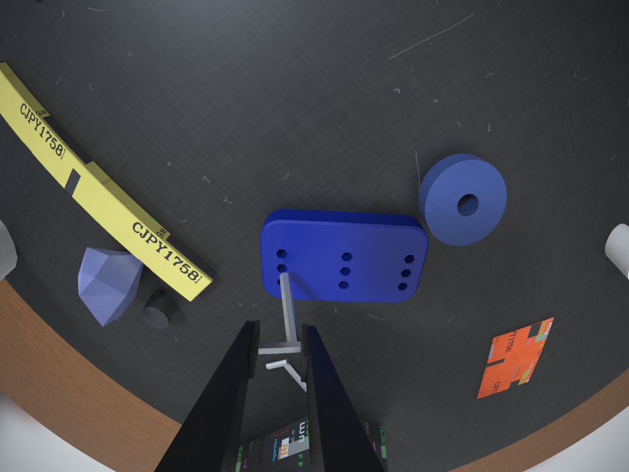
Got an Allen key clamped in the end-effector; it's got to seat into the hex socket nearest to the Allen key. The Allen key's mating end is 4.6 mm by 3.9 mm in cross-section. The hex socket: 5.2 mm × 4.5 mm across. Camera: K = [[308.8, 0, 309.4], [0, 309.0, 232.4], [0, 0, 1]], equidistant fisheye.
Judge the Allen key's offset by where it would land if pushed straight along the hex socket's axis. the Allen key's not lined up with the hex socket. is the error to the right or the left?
to the right
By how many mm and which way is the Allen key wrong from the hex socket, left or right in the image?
1.7 mm right
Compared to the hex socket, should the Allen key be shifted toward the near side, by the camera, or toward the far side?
Toward the far side, 1.5 mm.
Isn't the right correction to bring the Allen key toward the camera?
No
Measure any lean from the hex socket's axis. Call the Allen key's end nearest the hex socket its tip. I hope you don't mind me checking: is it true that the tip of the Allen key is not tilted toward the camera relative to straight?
No
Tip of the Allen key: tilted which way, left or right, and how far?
12° to the left
